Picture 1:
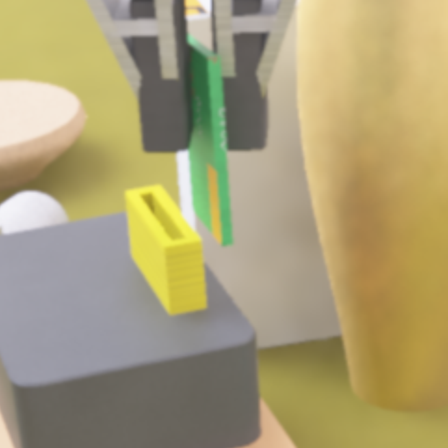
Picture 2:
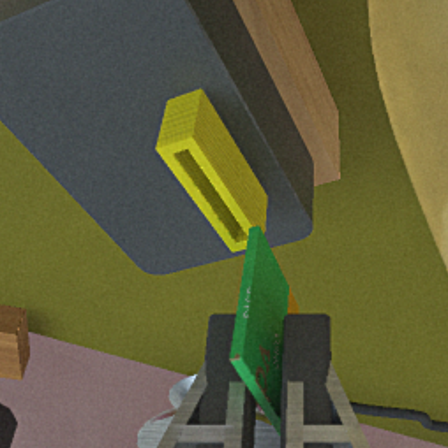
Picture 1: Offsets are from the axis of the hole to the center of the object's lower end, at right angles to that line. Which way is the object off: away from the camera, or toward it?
toward
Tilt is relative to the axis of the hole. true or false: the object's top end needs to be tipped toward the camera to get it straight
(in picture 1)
true
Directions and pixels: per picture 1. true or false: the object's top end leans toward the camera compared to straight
false
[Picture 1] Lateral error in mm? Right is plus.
9 mm
